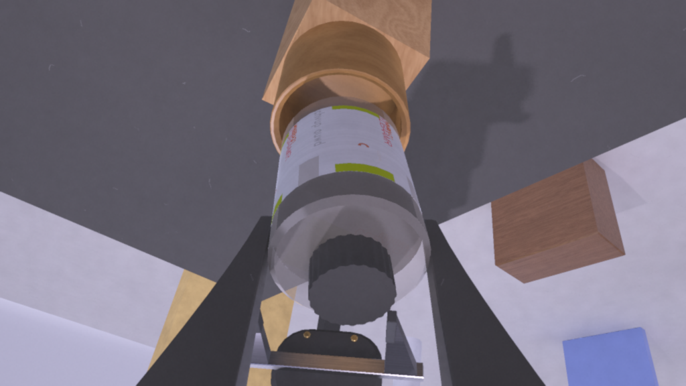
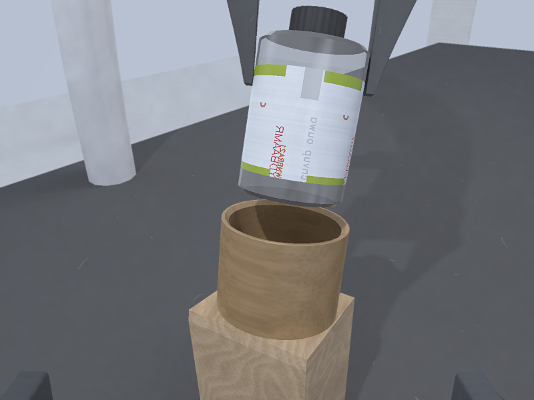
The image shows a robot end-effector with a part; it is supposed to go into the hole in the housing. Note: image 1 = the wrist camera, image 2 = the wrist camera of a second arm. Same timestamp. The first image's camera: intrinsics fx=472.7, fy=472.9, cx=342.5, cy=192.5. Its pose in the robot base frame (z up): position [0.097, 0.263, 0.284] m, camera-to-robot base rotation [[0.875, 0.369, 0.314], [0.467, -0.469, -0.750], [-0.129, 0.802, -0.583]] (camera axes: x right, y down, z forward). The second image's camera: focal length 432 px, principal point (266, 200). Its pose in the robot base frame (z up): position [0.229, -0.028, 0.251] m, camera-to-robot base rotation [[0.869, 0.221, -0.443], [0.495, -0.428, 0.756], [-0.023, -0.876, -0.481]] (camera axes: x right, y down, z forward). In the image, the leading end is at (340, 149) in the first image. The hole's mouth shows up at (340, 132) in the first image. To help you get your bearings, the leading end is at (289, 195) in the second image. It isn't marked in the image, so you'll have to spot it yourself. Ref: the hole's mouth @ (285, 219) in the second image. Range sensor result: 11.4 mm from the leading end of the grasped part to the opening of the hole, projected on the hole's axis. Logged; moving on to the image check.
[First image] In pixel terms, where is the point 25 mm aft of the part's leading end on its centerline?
(343, 183)
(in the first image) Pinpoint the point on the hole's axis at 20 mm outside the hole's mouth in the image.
(338, 162)
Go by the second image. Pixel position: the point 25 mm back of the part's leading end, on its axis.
(298, 141)
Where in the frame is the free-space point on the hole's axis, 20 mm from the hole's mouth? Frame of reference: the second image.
(289, 177)
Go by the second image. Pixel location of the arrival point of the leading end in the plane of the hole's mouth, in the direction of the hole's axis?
(286, 219)
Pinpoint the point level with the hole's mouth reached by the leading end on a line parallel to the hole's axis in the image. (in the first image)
(341, 132)
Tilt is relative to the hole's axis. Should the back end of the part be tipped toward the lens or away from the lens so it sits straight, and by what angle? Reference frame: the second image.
Toward the lens, 7.8°
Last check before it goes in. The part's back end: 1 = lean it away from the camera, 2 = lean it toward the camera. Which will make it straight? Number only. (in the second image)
2
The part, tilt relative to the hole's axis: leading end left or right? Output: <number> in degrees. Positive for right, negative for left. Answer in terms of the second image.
-3.2
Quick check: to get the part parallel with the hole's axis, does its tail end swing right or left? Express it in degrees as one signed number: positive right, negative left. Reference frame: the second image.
-3.2
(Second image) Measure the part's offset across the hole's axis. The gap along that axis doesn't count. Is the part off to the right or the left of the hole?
It's off to the right.
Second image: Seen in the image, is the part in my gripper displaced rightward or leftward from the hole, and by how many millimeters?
Rightward, 0.7 mm
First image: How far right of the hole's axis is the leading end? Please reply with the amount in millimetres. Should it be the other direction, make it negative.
0.7
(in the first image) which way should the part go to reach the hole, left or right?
left
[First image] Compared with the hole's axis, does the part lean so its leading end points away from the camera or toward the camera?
Away
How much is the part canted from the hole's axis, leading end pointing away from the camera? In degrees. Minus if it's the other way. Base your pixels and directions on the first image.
7.7
